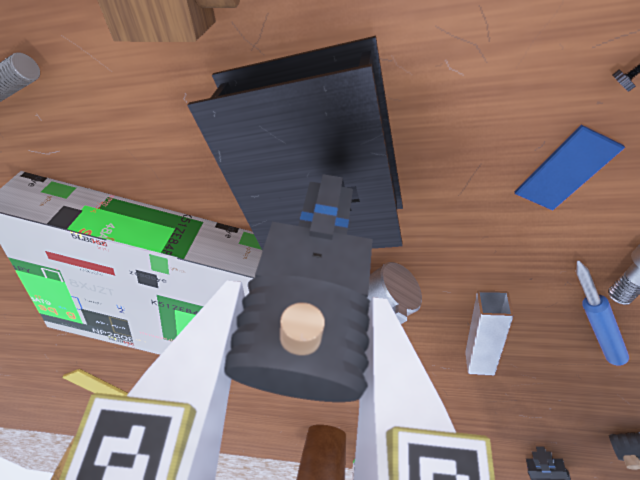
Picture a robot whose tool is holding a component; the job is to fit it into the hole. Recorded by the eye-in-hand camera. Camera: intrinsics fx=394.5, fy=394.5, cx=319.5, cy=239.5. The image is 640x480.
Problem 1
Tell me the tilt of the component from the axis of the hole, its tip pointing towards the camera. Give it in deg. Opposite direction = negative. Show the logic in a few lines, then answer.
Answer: If it were straight, the component would be seen about 39° from end-on
It's seen about 40° from end-on
Its tail end leans 40 - 39 = 1° farther from the camera, so its tip points closer to the camera
=> 1

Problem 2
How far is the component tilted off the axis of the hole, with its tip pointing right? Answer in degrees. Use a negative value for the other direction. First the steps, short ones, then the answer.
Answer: Tip at (330, 192)
50 mm back along its center line: (304, 324)
If it were straight, that would be at (302, 322)
The difference has a component of 2.1 px right
At about 4.17 px/mm, that's 2.1 / 4.17 = 0.5 mm
Its tail end leans asin(0.5 / 50) = 1° that way, so its tip points left
=> -1

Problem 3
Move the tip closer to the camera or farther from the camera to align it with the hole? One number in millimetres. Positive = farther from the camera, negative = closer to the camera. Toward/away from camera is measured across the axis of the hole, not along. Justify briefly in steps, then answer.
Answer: Tip at (330, 192), hole at (337, 196)
Gap along the axis ≈ 8.4 mm
Pushed straight in, it lands at (333, 176)
Its miss has a component of 18.4 px closer to the camera
Scale that way ≈ 2.28 px/mm
Offset = 18.4 / 2.28 = 8.1 mm
=> 8.1

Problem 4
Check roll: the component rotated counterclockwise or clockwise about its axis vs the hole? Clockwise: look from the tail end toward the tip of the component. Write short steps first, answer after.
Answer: Across its tip, its midline runs from (310, 188) to (350, 195)
Matched to the hole, that would run from (310, 194) to (350, 189)
So it's rolled about 21° clockwise
=> clockwise

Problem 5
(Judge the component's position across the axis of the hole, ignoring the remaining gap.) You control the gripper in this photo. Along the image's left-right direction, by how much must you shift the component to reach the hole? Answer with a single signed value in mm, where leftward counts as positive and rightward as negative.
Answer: -2.8 mm

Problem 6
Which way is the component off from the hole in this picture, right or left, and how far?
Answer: Left, 2.8 mm

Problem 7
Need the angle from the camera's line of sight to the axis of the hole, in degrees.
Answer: 39 degrees

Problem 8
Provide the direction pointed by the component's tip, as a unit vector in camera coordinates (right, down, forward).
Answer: [0.14, -0.72, 0.68]
